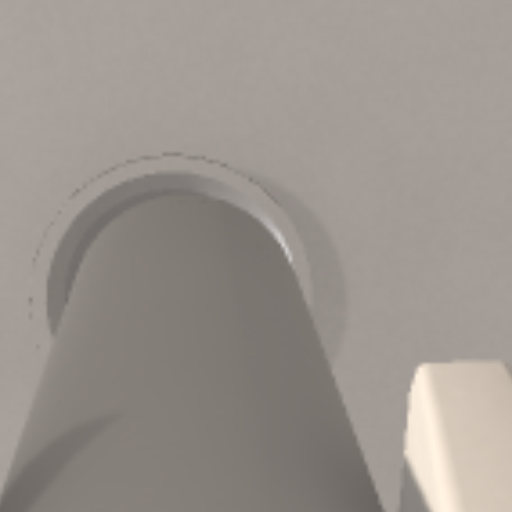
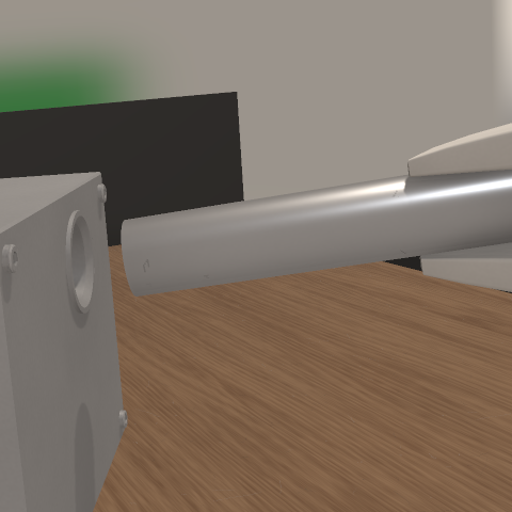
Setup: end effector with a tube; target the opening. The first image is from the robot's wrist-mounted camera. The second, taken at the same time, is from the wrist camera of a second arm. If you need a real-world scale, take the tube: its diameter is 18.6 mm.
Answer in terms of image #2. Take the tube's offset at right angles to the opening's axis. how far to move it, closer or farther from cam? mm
closer, 1 mm
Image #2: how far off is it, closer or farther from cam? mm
farther, 1 mm
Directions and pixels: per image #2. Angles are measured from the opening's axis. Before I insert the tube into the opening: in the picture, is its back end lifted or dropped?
Lifted
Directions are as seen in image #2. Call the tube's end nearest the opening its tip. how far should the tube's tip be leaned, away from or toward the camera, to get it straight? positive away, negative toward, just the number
-1.7°
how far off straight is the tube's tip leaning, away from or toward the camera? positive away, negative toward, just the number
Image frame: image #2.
+1.7°
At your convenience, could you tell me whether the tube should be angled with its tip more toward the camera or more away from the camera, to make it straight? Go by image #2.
Toward
